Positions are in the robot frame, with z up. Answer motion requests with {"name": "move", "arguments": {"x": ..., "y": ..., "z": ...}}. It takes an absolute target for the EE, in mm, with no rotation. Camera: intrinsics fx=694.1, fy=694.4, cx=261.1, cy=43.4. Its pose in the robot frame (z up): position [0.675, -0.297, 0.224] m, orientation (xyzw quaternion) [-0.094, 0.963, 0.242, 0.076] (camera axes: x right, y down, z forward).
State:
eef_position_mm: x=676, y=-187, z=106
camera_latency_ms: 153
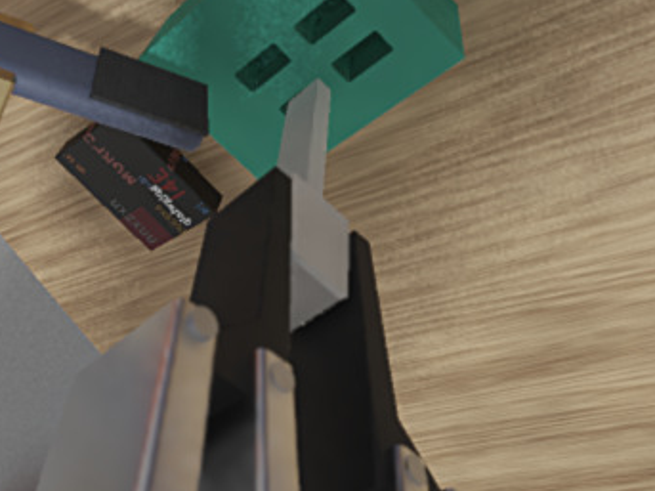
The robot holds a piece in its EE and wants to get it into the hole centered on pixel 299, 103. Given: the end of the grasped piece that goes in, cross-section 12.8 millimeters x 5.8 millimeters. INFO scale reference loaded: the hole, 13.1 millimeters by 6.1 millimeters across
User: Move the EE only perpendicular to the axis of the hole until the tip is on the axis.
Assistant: {"name": "move", "arguments": {"x": 679, "y": -179, "z": 106}}
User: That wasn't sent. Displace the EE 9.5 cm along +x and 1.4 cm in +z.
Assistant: {"name": "move", "arguments": {"x": 771, "y": -187, "z": 120}}
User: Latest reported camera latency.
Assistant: 153 ms
